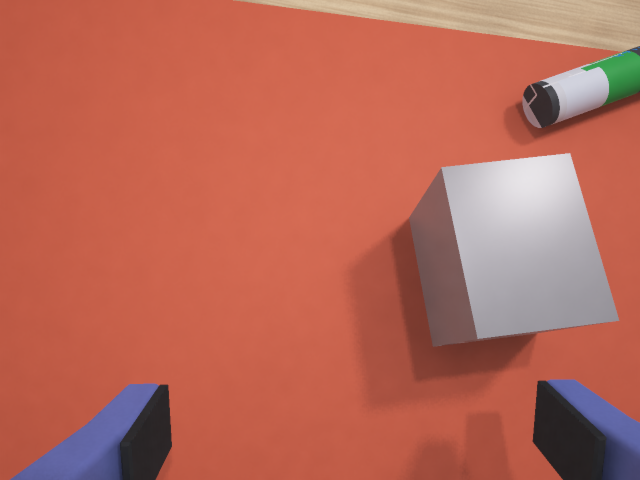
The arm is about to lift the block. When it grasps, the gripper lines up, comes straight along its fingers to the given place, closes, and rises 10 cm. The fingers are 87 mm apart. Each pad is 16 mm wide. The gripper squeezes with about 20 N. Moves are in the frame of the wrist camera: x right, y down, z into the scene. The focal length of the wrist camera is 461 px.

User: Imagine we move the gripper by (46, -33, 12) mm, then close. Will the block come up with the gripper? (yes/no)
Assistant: yes
